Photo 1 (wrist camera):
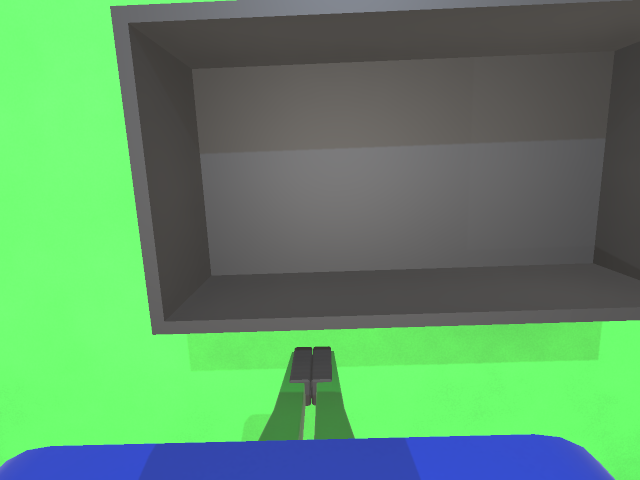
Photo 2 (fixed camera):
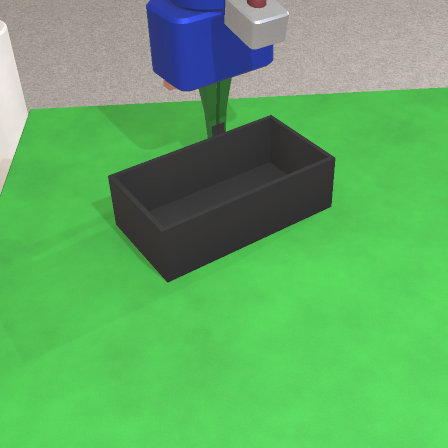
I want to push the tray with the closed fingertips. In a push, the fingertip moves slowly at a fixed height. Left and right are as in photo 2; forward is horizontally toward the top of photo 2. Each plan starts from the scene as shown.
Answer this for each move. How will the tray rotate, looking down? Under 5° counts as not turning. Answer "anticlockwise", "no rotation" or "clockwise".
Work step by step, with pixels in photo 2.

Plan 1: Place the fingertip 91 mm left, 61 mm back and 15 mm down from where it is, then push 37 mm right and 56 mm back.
Center of mass: (223, 198)
Path: (111, 198) to (148, 239)
Looking along the push, its line passes 74 mm right of the center of mass.
Pushing on the right turns it counterclockwise.
Answer: anticlockwise

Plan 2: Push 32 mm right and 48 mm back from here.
Center of mass: (223, 198)
Path: (216, 143) to (253, 171)
Looking along the push, its line passes 36 mm left of the center of mass.
Pushing on the left turns it clockwise.
Answer: clockwise

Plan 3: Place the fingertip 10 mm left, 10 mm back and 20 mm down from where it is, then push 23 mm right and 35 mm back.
Center of mass: (223, 198)
Path: (206, 167) to (231, 188)
Looking along the push, its line passes 22 mm left of the center of mass.
Pushing on the left turns it clockwise.
Answer: clockwise

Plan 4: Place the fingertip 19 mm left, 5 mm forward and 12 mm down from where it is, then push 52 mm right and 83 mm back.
Center of mass: (223, 198)
Path: (197, 151) to (255, 204)
Looking along the push, its line passes 20 mm left of the center of mass.
Pushing on the left turns it clockwise.
Answer: clockwise

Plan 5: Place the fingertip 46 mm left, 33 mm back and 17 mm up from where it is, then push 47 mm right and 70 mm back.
Center of mass: (223, 198)
Path: (162, 148) to (216, 194)
Looking along the push, its line passes 21 mm right of the center of mass.
Pushing on the right turns it counterclockwise.
Answer: anticlockwise

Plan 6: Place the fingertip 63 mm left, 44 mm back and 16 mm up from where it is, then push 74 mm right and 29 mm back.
Center of mass: (223, 198)
Path: (142, 156) to (229, 173)
Looking along the push, its line passes 3 mm left of the center of mass.
That leaves almost no lever to turn it.
Answer: no rotation

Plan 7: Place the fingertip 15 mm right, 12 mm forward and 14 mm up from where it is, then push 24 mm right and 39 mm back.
Center of mass: (223, 198)
Path: (232, 122) to (260, 144)
Looking along the push, its line passes 52 mm left of the center of mass.
Pushing on the left turns it clockwise.
Answer: clockwise

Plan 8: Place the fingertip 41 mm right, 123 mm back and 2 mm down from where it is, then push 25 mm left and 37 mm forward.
Center of mass: (223, 198)
Path: (268, 228) to (235, 200)
Looking along the push, its line passes 1 mm right of the center of mass.
That leaves almost no lever to turn it.
Answer: no rotation
